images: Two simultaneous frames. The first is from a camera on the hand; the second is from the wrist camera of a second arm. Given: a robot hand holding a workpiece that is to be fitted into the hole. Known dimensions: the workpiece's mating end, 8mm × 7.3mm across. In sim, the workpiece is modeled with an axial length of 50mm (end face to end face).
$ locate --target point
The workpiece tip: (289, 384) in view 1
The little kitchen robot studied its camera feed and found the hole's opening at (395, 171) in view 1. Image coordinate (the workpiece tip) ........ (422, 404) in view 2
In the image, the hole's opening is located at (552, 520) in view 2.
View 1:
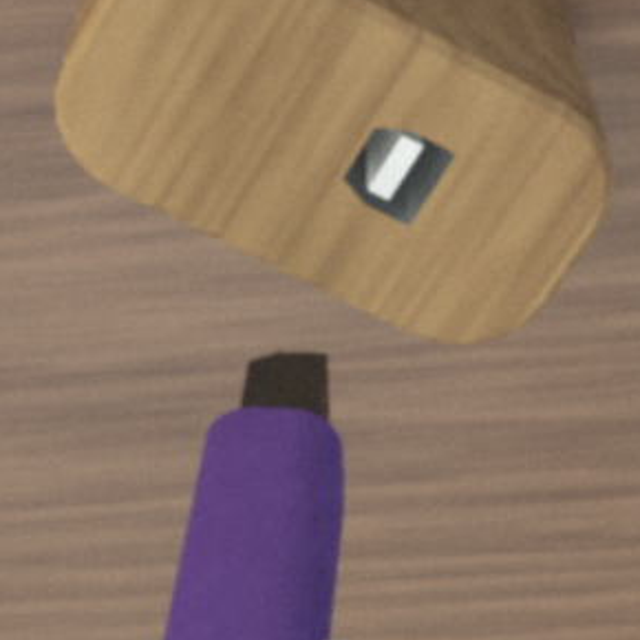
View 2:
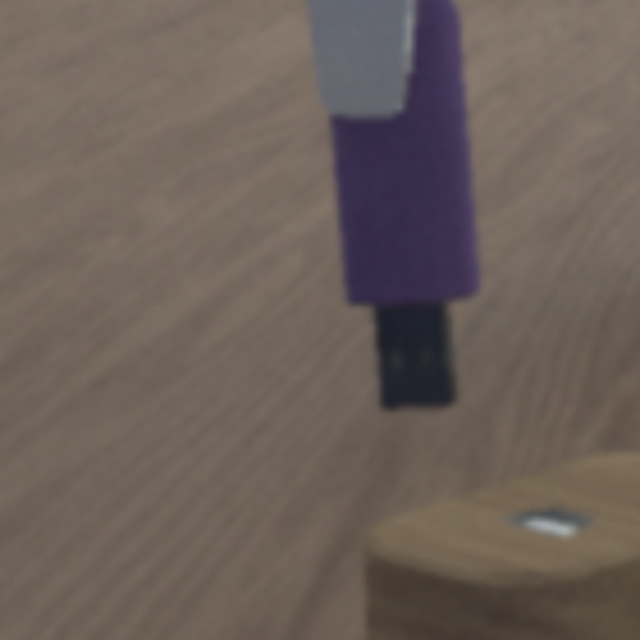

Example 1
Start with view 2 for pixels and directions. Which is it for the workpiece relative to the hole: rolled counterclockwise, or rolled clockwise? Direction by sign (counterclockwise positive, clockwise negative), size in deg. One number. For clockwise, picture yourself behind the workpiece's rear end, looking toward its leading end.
31

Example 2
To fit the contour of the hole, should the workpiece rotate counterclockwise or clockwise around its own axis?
clockwise

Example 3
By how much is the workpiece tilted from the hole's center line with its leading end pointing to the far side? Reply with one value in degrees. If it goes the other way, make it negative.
-6

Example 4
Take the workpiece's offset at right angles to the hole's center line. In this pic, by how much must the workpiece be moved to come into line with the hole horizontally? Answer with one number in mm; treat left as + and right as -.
-15 mm

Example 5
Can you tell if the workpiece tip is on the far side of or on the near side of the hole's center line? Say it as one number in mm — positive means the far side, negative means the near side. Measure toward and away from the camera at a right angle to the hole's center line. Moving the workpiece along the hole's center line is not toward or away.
13

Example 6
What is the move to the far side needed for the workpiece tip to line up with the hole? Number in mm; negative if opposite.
-13

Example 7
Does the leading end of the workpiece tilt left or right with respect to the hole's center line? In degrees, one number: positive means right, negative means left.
4

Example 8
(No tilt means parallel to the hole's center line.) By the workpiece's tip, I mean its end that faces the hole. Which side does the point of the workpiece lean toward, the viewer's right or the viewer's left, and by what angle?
The viewer's right, 4°

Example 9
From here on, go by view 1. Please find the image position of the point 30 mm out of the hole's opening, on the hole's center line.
(409, 340)

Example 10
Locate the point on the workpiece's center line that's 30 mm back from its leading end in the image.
(252, 620)

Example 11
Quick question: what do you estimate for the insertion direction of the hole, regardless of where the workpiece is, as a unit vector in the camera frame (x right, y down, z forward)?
[0.00, -0.41, 0.91]

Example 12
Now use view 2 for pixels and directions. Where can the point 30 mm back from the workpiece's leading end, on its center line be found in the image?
(400, 139)

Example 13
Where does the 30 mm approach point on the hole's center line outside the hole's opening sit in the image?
(554, 250)

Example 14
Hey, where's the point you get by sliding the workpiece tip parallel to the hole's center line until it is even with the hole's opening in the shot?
(423, 487)

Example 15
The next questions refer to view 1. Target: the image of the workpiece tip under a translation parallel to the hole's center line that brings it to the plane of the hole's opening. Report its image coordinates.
(290, 330)

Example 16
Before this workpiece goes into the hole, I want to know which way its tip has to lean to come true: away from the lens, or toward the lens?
Away from the lens

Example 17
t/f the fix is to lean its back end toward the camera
true
